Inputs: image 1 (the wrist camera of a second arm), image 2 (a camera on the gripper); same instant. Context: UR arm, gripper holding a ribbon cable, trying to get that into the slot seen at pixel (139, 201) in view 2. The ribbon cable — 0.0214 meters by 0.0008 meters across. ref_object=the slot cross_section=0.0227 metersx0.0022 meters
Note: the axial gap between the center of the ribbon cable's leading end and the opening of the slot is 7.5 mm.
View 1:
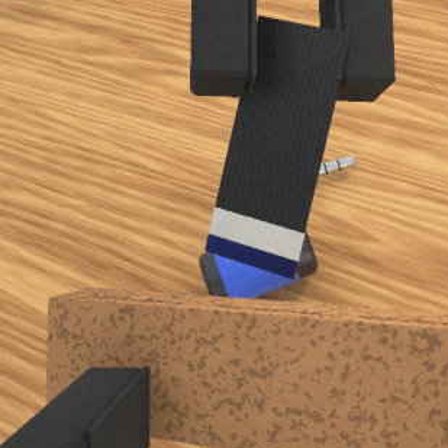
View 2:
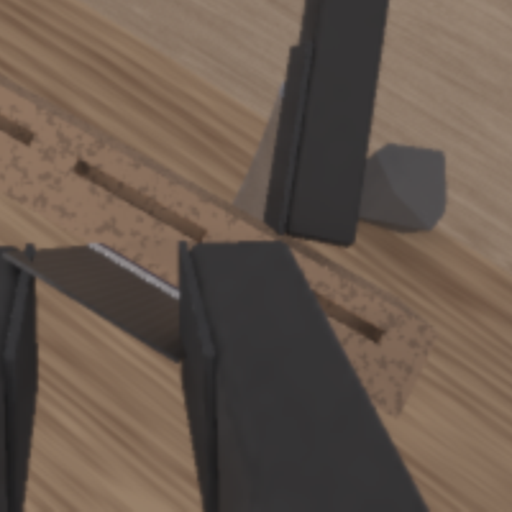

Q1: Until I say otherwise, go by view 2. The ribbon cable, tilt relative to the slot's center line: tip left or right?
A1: right
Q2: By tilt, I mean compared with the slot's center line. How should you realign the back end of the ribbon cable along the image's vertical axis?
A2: Tilt it down
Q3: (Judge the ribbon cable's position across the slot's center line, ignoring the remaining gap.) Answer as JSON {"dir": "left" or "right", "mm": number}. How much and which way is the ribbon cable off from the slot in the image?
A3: {"dir": "right", "mm": 3.2}
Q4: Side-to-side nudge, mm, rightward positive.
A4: -3.2 mm
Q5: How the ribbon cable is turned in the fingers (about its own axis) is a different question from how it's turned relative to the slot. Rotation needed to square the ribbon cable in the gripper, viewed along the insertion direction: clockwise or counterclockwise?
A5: Counterclockwise
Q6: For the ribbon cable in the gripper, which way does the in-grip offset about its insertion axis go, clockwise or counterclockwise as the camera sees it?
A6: clockwise
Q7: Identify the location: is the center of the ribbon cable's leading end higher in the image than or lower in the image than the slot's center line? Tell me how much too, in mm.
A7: lower, 10.7 mm
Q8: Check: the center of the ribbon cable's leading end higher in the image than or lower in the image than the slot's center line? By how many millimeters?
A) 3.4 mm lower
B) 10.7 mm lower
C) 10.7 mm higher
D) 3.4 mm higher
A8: B
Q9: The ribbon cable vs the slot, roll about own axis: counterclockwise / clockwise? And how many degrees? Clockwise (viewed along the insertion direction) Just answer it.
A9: counterclockwise, 1°
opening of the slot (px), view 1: [267, 309]
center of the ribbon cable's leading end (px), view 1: [248, 264]
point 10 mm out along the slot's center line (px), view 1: [268, 258]
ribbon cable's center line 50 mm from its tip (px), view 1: [301, 36]
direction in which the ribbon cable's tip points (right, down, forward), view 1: [-0.23, 0.97, 0.07]
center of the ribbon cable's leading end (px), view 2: [163, 282]
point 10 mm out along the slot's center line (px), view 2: [141, 210]
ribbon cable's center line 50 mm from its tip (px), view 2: [93, 305]
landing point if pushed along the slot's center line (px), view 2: [160, 272]
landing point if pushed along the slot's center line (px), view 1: [248, 299]
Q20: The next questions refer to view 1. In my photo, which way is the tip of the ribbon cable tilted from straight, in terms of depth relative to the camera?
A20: Away from the camera
